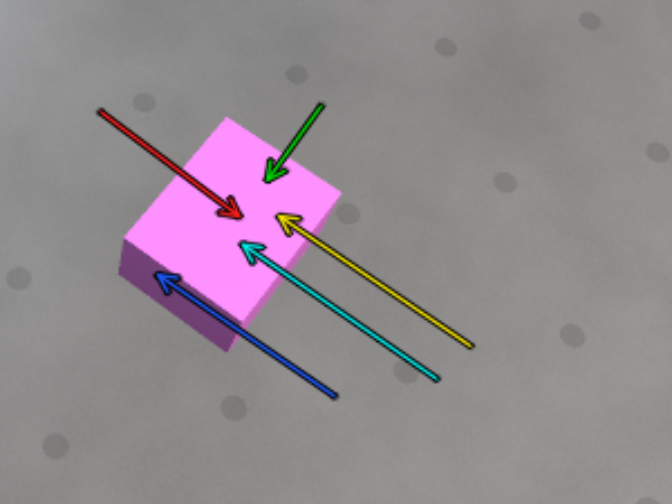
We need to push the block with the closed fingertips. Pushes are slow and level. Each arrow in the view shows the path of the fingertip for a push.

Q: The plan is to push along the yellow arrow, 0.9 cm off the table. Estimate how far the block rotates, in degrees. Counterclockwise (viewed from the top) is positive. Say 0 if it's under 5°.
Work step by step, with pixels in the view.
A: The push goes from (470, 346) to (279, 216).
In the view, it goes mostly left.
The center of mass is at (226, 234). Projected to the push's height, it's at (225, 239).
The push's line passes above the center of mass.
Pushing left, above the center of mass, turns it counterclockwise.
Answer: 19
